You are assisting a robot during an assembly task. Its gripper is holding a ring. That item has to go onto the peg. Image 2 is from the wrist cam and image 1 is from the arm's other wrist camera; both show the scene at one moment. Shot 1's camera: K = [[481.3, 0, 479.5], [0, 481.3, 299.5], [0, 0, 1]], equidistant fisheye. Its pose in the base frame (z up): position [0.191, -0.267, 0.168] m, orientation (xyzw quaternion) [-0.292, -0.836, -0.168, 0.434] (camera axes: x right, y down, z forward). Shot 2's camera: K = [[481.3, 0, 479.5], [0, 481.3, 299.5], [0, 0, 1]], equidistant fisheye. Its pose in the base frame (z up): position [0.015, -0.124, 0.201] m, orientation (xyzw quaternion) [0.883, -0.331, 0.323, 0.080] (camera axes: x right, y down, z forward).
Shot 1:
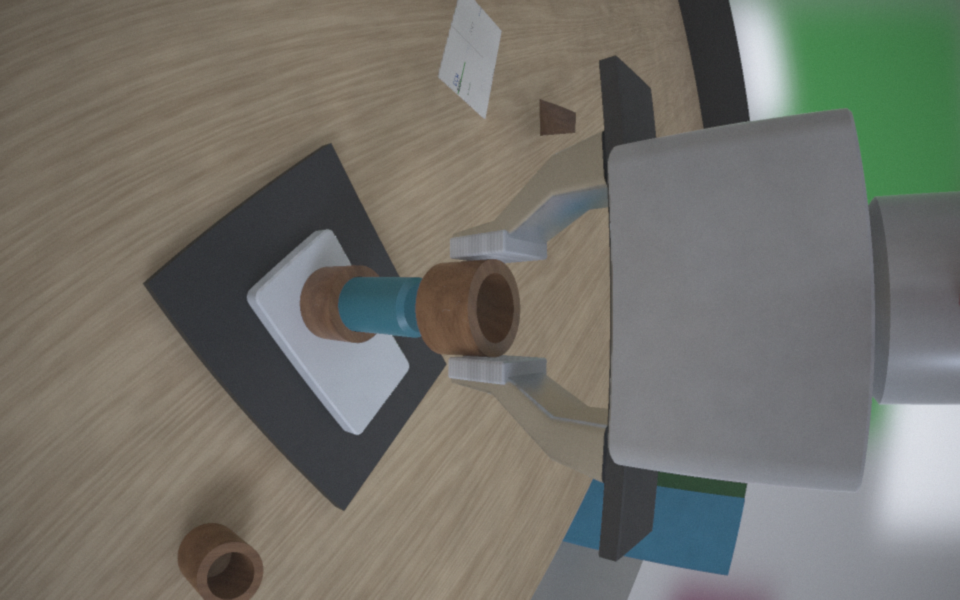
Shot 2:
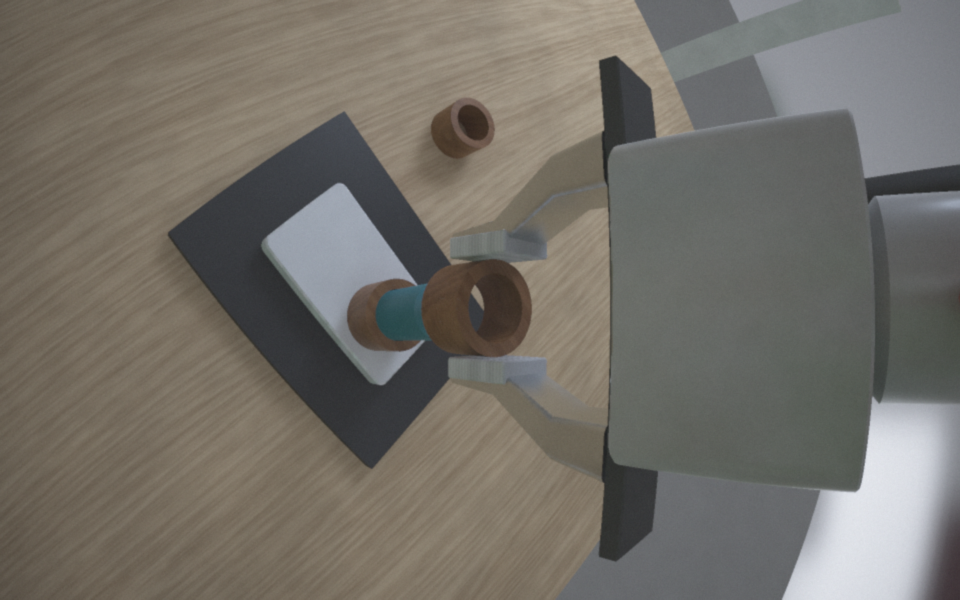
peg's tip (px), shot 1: [421, 307]
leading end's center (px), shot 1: [445, 308]
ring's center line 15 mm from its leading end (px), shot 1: [482, 308]
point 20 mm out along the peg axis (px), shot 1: [466, 309]
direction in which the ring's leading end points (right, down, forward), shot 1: [-0.83, 0.02, 0.56]
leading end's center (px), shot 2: [459, 309]
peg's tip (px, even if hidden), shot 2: [442, 310]
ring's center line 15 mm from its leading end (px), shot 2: [486, 308]
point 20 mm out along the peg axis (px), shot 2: [475, 307]
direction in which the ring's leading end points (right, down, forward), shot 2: [-0.62, 0.03, 0.79]
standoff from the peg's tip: 10.9 mm
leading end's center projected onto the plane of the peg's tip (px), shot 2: [441, 310]
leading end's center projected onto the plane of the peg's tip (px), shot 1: [421, 307]
